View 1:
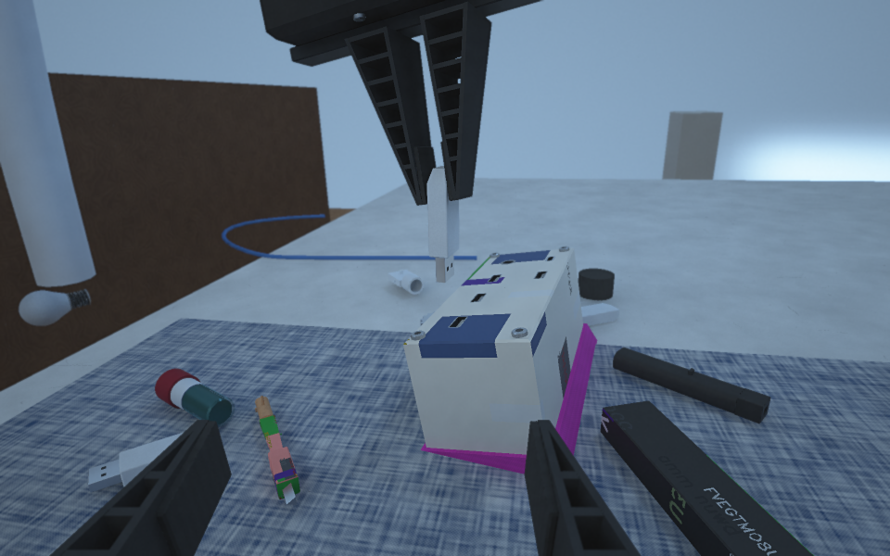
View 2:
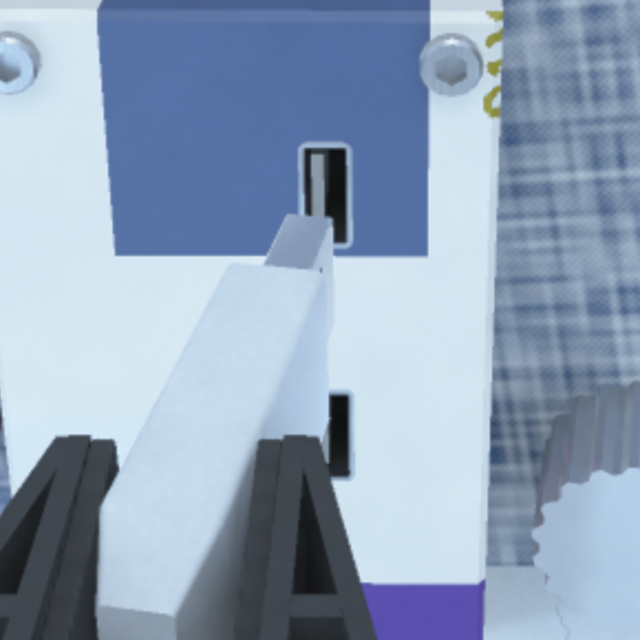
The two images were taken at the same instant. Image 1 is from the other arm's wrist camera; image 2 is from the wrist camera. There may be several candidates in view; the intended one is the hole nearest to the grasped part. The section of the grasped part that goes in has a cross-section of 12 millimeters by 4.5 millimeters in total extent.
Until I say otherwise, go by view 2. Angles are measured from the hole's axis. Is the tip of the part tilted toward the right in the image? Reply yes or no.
yes
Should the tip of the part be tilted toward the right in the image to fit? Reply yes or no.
no
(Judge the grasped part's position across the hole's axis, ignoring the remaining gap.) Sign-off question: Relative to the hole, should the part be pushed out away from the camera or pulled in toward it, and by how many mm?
Out away from the camera, 6 mm
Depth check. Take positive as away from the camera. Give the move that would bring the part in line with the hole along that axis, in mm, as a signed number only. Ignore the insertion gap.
+6
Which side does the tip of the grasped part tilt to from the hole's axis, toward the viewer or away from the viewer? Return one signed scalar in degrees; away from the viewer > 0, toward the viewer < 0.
-1.1
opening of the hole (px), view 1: (458, 321)
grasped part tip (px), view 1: (445, 278)
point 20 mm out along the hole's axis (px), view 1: (450, 282)
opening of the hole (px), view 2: (325, 196)
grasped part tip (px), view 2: (311, 268)
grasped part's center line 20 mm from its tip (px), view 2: (256, 396)
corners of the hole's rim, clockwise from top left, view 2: (302, 147), (346, 147), (347, 244), (305, 243)
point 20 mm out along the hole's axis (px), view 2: (315, 296)
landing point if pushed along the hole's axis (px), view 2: (323, 152)
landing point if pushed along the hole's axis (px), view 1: (454, 326)
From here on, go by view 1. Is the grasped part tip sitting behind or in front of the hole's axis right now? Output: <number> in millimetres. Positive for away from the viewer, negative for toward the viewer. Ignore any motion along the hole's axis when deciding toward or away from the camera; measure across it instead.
-5
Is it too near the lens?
Yes
